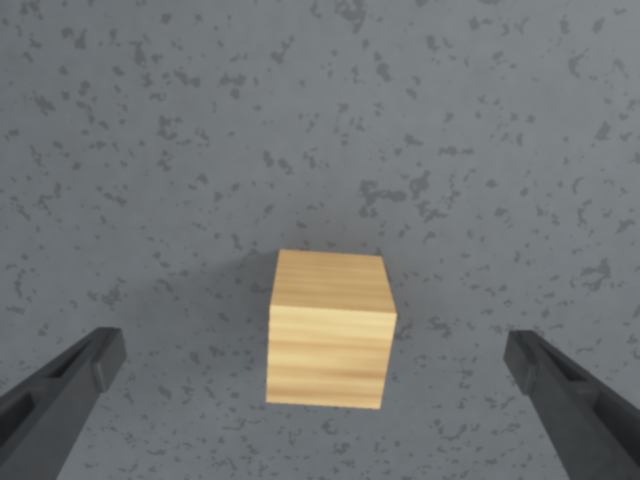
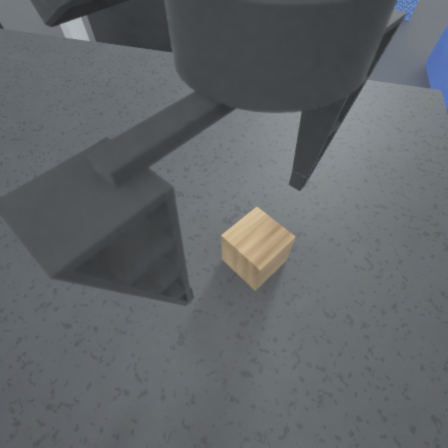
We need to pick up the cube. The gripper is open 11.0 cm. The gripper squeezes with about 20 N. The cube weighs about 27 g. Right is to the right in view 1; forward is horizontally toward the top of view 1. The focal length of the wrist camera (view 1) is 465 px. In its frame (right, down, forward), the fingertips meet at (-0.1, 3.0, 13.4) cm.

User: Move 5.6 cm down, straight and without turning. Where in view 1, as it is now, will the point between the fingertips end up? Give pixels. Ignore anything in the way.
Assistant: (316, 255)

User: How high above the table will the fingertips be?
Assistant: -2.0 cm

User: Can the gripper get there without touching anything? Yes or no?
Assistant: No

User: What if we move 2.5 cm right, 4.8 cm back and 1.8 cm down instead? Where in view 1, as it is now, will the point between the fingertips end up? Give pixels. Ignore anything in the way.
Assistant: (383, 417)

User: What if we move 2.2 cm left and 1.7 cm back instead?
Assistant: (244, 387)

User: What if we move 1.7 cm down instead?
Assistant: (316, 310)
